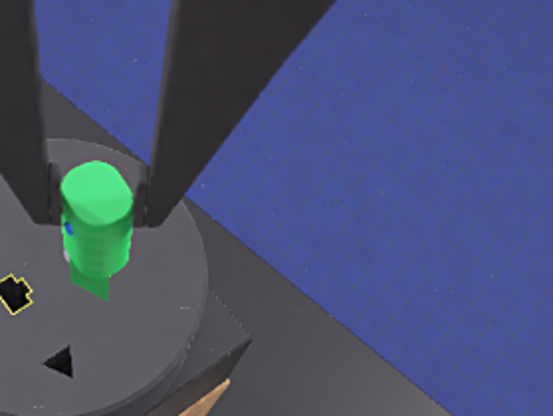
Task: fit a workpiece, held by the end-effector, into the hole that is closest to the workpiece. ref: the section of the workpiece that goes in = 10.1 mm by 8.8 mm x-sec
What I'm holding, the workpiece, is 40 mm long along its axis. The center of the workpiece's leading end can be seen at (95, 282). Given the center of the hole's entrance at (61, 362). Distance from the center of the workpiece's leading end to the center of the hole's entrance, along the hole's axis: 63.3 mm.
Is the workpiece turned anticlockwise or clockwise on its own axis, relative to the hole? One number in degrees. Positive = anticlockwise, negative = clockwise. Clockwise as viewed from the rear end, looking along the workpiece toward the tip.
-6
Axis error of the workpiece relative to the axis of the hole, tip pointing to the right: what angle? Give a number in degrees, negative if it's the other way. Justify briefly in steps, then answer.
Tip at (95, 282)
30 mm back along its center line: (96, 219)
If it were straight, that would be at (97, 219)
The difference has a component of 0.7 px to the left
At about 5.08 px/mm, that's 0.7 / 5.08 = 0.1 mm
Its rear end leans asin(0.1 / 30) = 0° that way
Final answer: 0
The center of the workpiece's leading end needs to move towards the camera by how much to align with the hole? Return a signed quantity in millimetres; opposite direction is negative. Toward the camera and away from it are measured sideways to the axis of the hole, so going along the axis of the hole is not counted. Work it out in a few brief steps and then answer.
Tip at (95, 282), hole at (61, 362)
Gap along the axis ≈ 63.3 mm
Pushed straight in, it lands at (92, 365)
Its miss has a component of 4.3 px nearer to the camera
Scale that way ≈ 2.99 px/mm
Offset = 4.3 / 2.99 = 1.4 mm
Final answer: -1.4
